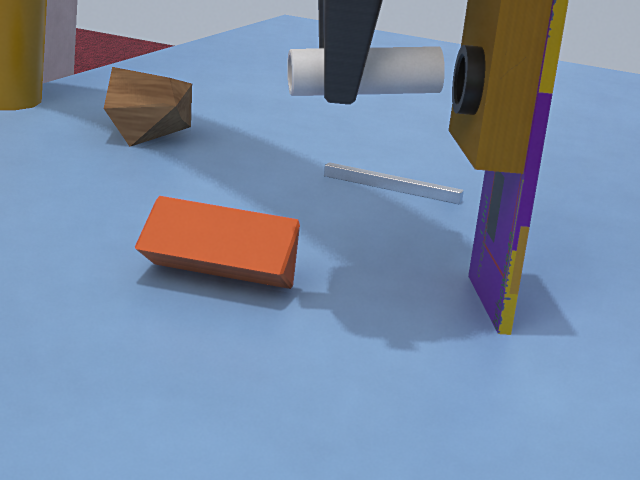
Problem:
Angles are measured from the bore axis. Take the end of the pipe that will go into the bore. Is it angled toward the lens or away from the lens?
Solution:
Away from the lens
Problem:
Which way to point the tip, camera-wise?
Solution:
Toward the camera.
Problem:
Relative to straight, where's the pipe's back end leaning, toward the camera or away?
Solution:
It's leaning toward the camera.
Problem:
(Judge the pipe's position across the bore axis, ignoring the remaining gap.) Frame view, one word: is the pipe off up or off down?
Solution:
up
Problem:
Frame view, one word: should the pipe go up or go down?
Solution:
down
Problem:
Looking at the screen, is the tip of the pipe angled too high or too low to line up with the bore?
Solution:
Too high
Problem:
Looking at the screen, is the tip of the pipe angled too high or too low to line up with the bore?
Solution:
Too high
